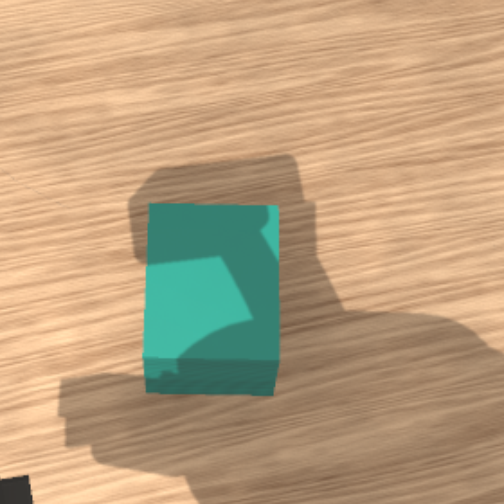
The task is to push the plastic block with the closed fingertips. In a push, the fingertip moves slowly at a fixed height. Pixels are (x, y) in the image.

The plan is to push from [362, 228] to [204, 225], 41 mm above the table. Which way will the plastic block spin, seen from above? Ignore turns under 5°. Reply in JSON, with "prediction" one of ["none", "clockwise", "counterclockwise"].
{"prediction": "counterclockwise"}
